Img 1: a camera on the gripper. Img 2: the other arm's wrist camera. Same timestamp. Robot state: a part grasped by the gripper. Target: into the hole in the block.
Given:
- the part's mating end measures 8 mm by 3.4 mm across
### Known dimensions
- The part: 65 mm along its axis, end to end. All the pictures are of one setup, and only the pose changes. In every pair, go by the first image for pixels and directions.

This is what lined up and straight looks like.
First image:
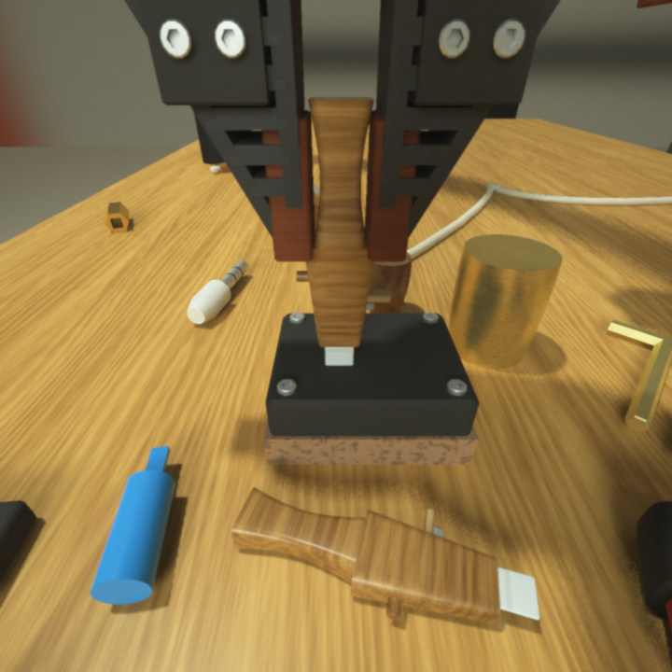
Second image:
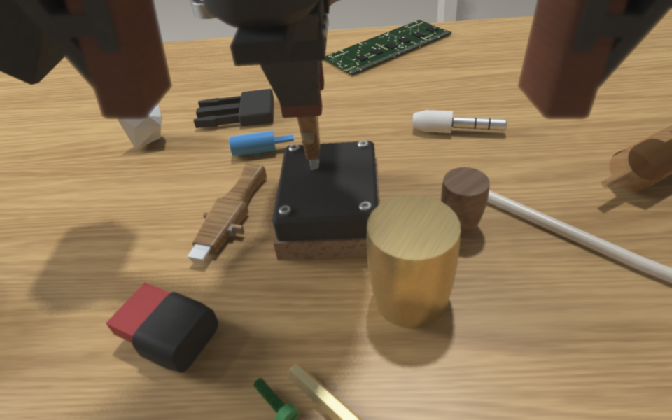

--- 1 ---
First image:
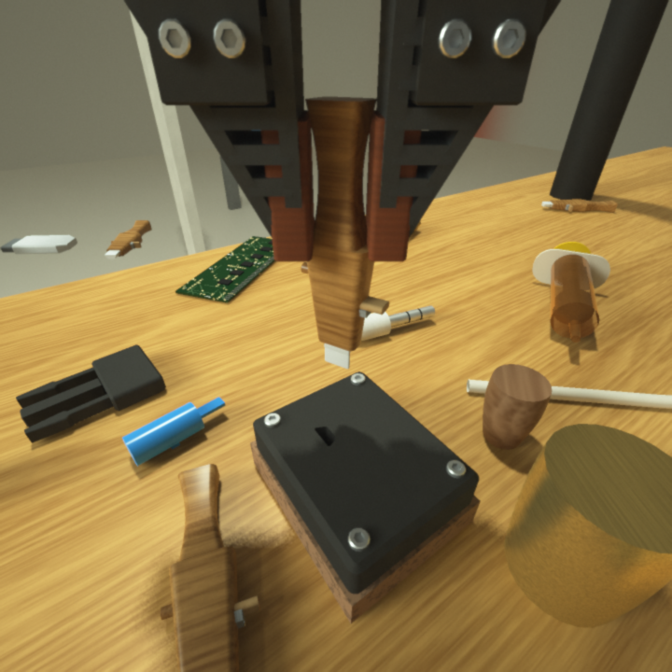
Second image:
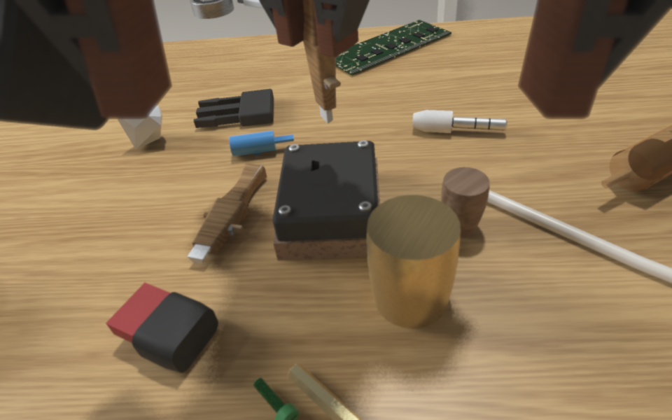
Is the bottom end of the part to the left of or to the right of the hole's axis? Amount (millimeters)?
4 mm right

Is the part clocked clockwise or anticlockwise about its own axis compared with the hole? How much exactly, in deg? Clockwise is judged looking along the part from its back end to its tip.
26 degrees anticlockwise

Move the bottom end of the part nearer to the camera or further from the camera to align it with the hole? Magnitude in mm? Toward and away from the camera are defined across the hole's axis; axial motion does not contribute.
8 mm nearer
